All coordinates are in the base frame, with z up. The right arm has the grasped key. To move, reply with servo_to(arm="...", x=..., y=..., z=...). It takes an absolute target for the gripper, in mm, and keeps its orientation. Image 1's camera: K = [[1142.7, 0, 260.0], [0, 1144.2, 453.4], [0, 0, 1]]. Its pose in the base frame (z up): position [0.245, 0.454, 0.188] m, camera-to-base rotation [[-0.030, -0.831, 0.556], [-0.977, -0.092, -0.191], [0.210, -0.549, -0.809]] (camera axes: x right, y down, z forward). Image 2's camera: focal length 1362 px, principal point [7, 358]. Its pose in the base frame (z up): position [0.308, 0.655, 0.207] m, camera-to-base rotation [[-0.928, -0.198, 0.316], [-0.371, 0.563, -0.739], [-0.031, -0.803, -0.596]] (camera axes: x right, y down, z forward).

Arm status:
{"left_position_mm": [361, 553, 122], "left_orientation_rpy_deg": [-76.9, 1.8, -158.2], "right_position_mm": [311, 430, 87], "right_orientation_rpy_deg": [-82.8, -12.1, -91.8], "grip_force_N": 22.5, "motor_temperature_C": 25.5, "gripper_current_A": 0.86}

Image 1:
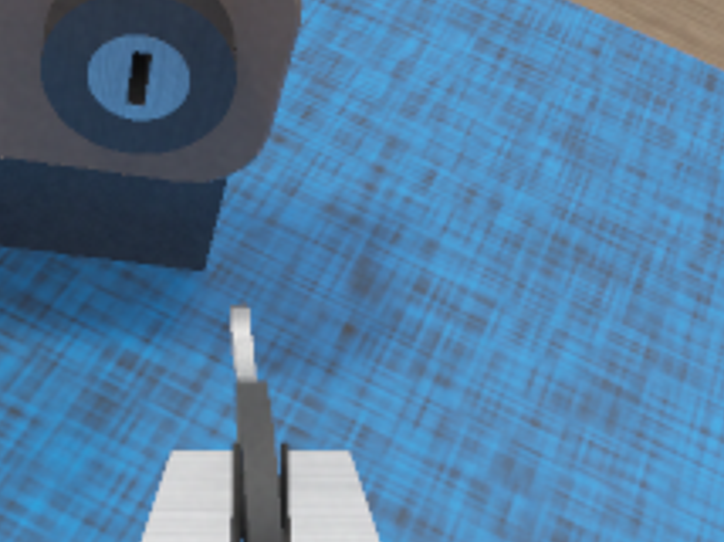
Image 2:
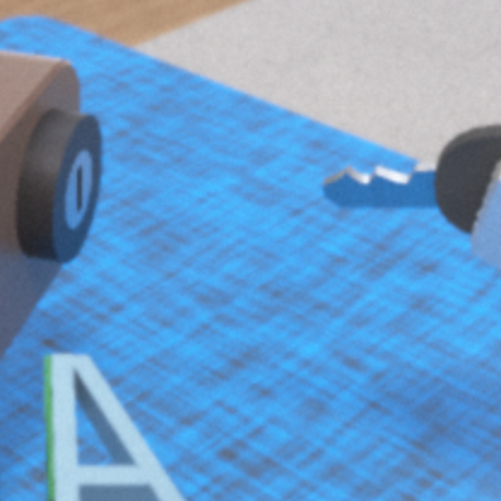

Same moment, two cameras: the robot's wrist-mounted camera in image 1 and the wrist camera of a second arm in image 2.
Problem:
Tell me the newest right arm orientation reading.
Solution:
[-82.8, -12.1, -91.8]

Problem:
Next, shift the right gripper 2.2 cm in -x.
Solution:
servo_to(arm="right", x=289, y=430, z=87)
